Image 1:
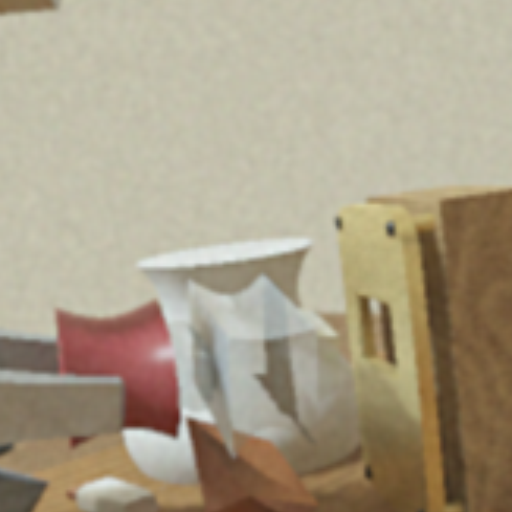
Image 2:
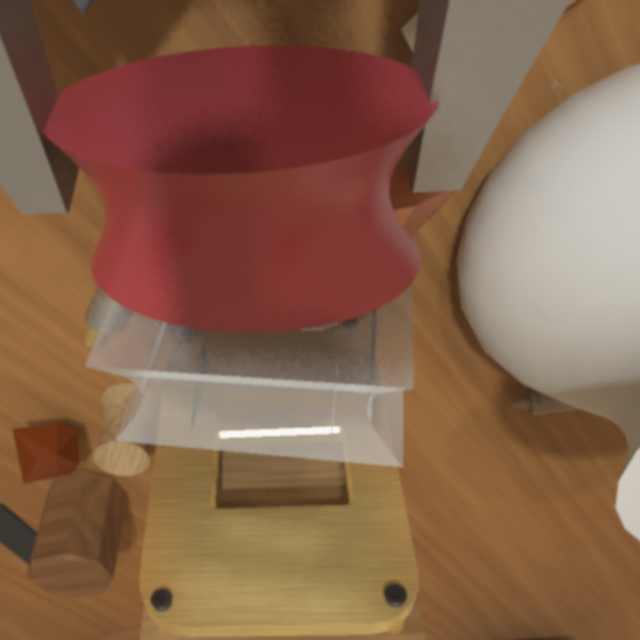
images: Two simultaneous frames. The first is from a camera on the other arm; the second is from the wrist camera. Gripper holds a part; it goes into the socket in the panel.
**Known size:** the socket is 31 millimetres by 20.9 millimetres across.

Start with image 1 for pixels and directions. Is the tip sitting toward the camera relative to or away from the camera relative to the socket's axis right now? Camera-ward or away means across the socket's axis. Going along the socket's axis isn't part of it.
toward
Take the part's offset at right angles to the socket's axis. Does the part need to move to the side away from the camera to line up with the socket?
Yes
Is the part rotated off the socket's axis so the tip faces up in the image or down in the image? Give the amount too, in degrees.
3° down
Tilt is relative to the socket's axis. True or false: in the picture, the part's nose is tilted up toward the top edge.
False
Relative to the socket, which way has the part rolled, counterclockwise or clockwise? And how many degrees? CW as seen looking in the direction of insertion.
9° clockwise
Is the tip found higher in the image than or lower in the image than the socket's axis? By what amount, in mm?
2 mm lower
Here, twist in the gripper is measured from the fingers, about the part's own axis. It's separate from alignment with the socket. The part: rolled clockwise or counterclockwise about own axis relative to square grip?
clockwise
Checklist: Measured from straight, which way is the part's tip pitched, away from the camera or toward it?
The tip is pitched 2° away from the camera.
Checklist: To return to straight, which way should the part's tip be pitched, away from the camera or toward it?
The tip should be pitched 2° toward the camera.
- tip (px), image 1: [326, 349]
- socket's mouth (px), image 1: [375, 334]
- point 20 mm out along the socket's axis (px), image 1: [311, 346]
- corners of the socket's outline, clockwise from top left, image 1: [355, 295], [389, 306], [397, 378], [363, 360]
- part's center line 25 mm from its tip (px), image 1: [243, 358]
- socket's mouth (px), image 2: [280, 466]
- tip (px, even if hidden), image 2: [268, 419]
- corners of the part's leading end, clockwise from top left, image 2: [223, 389], [323, 396], [317, 452], [211, 443]
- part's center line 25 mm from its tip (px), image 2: [259, 344]
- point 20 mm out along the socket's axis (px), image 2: [276, 412]
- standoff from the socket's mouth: 16 mm
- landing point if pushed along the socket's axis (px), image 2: [271, 462]
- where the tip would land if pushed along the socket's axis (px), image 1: [378, 339]
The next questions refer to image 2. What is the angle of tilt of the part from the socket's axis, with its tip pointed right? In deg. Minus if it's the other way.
1
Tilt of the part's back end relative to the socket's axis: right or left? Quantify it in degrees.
1° left
